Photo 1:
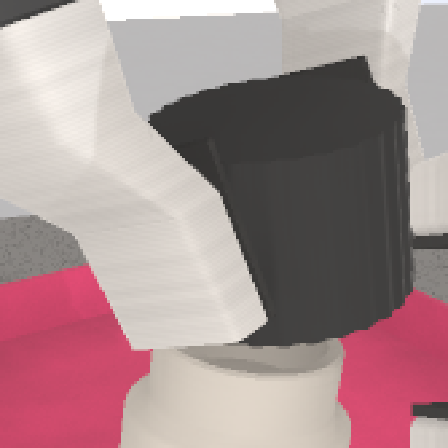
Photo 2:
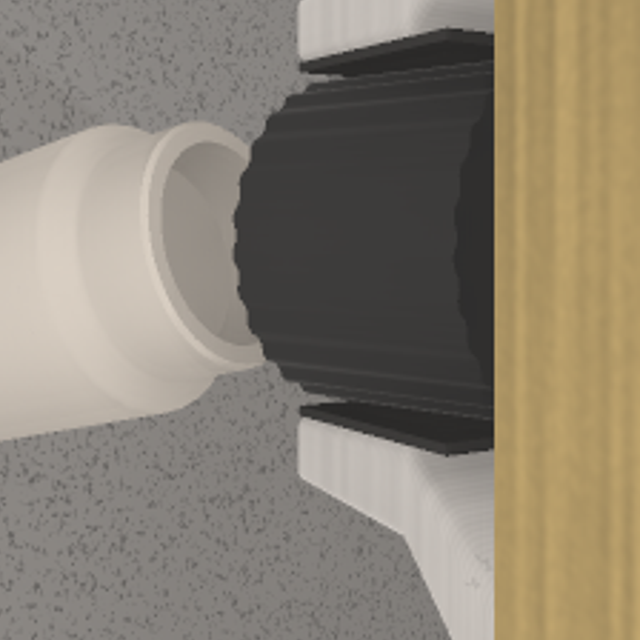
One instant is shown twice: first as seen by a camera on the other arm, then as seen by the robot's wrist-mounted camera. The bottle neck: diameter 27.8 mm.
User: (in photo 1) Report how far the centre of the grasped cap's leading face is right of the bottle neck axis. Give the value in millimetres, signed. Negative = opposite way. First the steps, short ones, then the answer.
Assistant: Leading end at (291, 287), bottle neck at (251, 335)
Gap along the axis ≈ 10.2 mm
Pushed straight on, it lands at (281, 353)
Its miss has a component of 32.5 px right
Scale that way ≈ 6.94 px/mm
Offset = 32.5 / 6.94 = 4.7 mm
Answer: 4.7
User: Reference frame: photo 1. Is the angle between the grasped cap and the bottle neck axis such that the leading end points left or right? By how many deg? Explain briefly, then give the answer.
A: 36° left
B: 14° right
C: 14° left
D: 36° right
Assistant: Leading end at (291, 287)
20 mm back along its center line: (277, 151)
If it were straight, that would be at (313, 148)
The difference has a component of 35.2 px left
At about 7.53 px/mm, that's 35.2 / 7.53 = 4.7 mm
Its rear end leans asin(4.7 / 20) = 14° that way, so its leading end points right
Answer: B
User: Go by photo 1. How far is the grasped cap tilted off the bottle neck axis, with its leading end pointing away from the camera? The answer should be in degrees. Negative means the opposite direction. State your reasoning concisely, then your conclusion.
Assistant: If it were straight, the grasped cap would be seen about 70° from end-on
It's seen about 64° from end-on
Its rear end leans 70 - 64 = 6° toward the camera, so its leading end points away from the camera
Answer: 6
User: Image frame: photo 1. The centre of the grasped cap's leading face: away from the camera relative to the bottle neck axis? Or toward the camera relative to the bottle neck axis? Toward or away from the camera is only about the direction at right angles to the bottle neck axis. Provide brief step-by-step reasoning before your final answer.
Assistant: Photo 1: leading end at (291, 287), bottle neck at (251, 335)
Photo 2: leading end at (342, 238), bottle neck at (230, 242)
Let g be the gap along the axis, d the offset away from photo 1's camera, and s the offset to the right in photo 1
s ≈ 4.7 mm
In photo 1 it looks 7.5 mm out along the axis: 0.93 g + 0.38 d - 0.01 s = 7.5
In photo 2 it looks 2.8 mm across the axis (down is positive): -0.93 d - 0.38 s = 2.8
Solving: g = 10.1 mm, d = -4.9 mm
Answer: Toward
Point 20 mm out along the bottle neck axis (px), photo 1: (270, 205)
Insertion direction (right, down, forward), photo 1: [-0.16, 0.92, 0.35]
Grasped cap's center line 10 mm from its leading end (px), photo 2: (419, 239)
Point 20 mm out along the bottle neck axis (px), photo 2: (389, 198)
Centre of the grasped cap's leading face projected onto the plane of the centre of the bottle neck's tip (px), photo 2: (266, 257)
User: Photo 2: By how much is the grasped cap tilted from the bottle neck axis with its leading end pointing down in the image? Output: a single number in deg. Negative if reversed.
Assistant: -12
